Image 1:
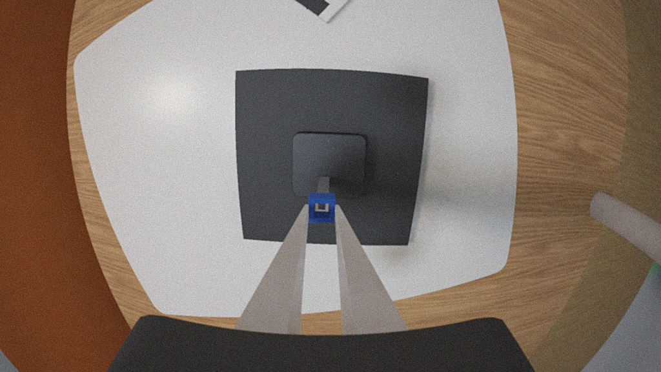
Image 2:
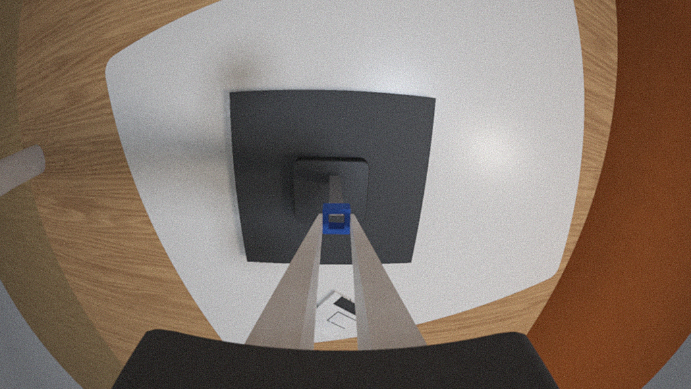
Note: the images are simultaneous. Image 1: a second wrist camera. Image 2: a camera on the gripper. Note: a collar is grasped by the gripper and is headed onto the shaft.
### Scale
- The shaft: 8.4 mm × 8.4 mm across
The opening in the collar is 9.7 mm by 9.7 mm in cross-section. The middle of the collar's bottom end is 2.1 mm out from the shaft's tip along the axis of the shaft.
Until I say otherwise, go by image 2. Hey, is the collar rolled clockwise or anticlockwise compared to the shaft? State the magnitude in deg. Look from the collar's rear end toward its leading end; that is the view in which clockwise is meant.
0.9 degrees anticlockwise
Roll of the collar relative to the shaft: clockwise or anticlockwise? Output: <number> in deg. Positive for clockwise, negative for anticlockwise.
-0.9
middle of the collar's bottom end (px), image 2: (336, 215)
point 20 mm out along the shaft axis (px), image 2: (337, 226)
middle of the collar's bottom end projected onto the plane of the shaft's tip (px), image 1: (322, 203)
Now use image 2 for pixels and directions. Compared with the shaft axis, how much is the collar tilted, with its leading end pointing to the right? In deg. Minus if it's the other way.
1.7
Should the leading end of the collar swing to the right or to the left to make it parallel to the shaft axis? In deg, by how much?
1.7 degrees left
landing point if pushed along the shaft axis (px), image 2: (336, 213)
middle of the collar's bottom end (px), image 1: (321, 204)
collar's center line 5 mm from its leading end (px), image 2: (336, 218)
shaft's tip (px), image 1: (321, 206)
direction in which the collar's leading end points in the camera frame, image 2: [-0.03, -0.35, 0.94]
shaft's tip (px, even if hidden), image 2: (336, 210)
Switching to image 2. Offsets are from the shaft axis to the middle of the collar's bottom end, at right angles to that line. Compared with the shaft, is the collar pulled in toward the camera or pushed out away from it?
Pushed out
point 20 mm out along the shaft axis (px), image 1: (320, 219)
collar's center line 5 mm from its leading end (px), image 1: (321, 207)
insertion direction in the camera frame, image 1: [0.01, -0.31, 0.95]
